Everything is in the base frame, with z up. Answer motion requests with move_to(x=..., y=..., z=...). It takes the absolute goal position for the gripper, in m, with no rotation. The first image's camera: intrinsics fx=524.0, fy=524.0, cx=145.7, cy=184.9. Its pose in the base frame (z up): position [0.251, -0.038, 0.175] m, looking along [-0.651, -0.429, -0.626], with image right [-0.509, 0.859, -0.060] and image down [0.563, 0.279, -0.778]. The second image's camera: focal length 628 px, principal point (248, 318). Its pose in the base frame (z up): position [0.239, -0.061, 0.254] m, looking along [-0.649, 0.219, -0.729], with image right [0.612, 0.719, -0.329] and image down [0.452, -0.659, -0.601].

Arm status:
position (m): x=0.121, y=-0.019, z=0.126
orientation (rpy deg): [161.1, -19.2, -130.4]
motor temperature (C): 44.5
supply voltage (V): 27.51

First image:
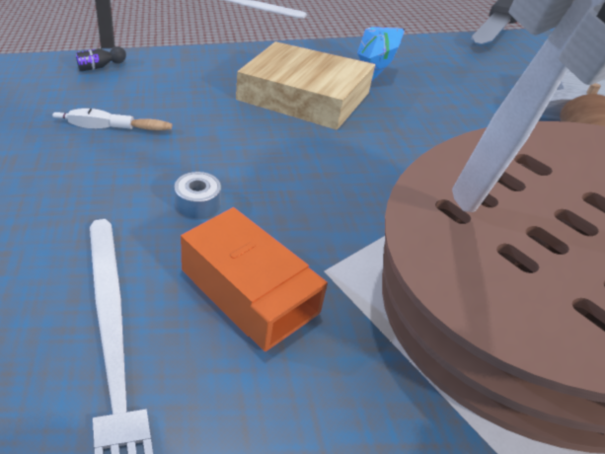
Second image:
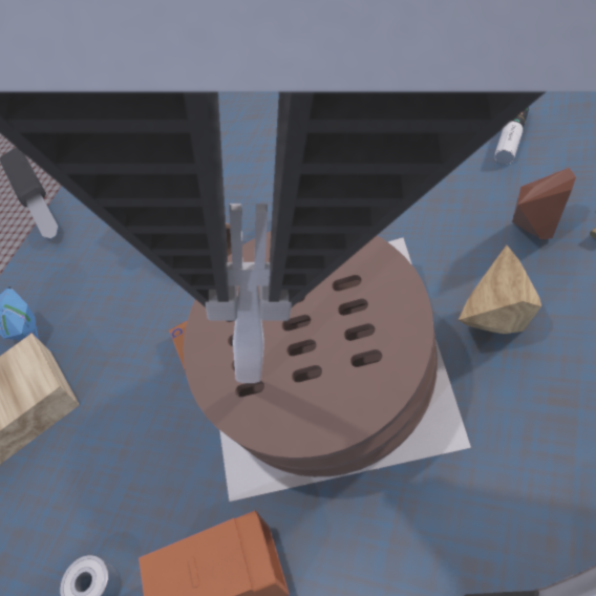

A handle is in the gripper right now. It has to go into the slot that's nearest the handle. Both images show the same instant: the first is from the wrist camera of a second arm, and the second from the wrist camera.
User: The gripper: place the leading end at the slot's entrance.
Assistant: move_to(x=0.122, y=-0.021, z=0.122)
